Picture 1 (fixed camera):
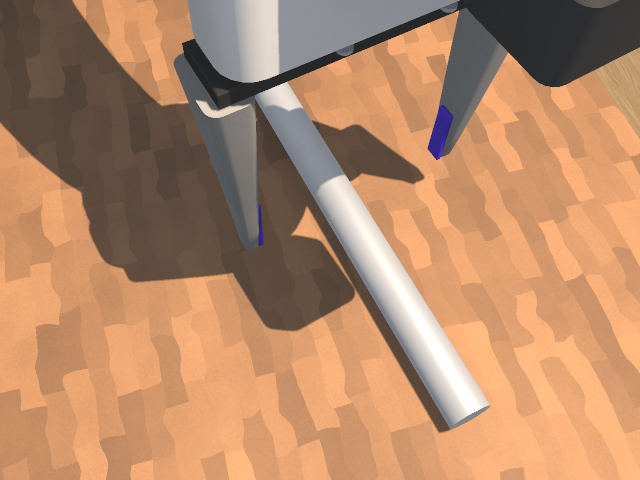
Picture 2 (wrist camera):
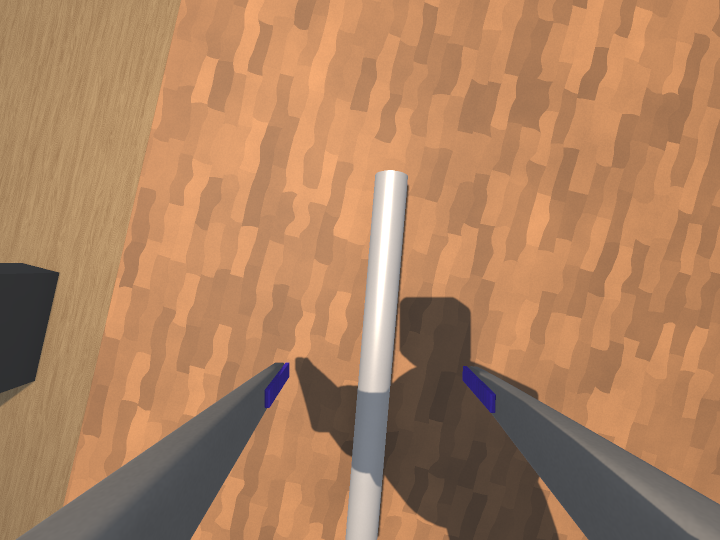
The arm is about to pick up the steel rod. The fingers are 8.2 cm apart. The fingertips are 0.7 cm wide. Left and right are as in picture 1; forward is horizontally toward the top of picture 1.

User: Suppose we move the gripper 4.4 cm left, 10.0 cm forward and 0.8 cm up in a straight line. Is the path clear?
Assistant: Yes
